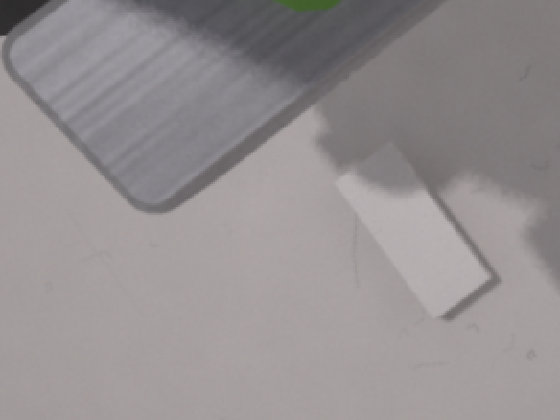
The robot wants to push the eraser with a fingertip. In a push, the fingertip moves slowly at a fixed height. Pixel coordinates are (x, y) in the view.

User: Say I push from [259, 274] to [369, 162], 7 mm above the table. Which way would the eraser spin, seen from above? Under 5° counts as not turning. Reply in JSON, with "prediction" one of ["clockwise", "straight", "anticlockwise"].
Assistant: {"prediction": "clockwise"}
